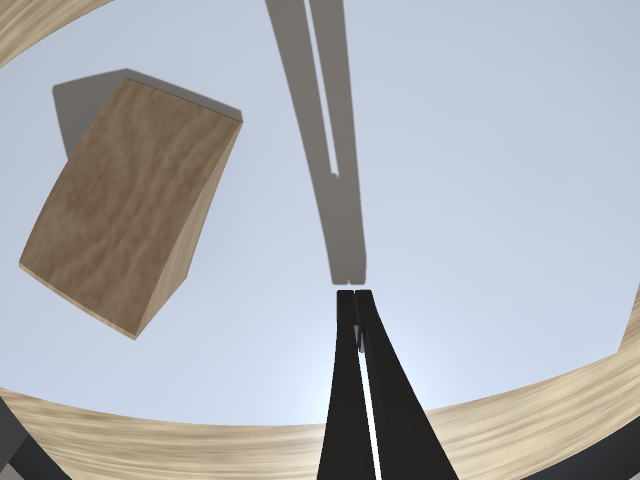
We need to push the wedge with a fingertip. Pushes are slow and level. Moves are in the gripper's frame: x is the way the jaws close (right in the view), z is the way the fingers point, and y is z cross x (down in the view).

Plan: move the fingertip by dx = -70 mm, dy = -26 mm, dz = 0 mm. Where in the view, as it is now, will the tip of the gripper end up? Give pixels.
[157, 236]

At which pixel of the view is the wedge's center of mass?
[126, 212]

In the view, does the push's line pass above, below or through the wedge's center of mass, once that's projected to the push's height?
Below it

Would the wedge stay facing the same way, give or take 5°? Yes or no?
No
